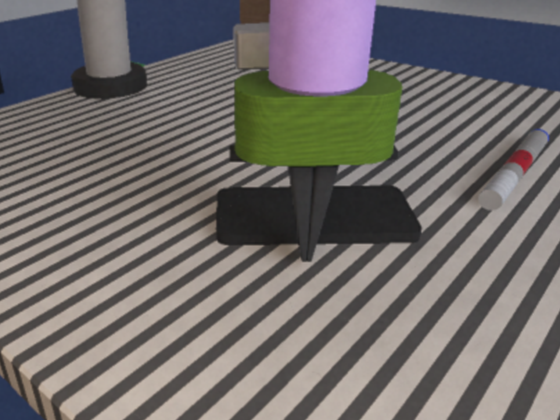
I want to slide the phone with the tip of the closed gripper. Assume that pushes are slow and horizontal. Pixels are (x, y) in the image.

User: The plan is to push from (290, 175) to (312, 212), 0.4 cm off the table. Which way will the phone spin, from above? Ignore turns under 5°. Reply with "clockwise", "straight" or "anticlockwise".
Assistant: straight
